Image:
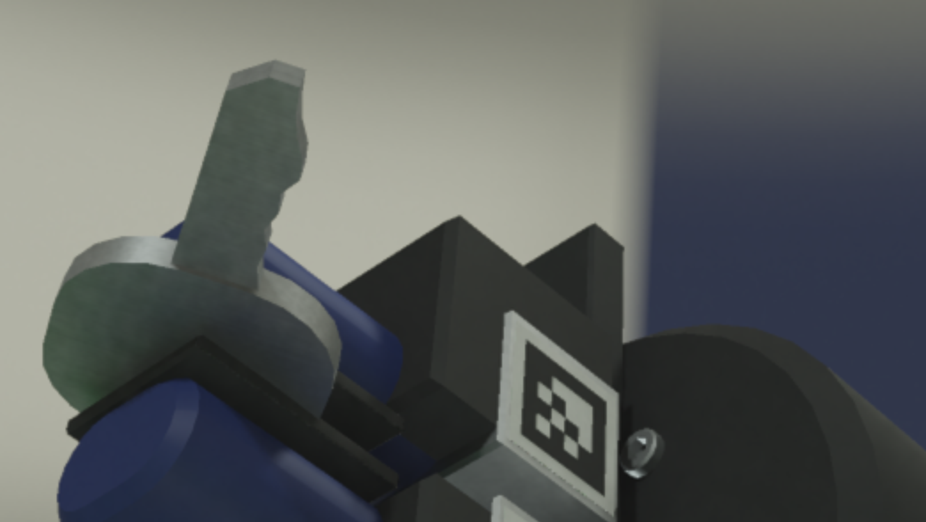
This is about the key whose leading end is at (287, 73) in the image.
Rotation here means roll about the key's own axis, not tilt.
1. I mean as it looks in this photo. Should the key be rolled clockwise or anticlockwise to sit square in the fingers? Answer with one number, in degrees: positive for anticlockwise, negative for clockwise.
5
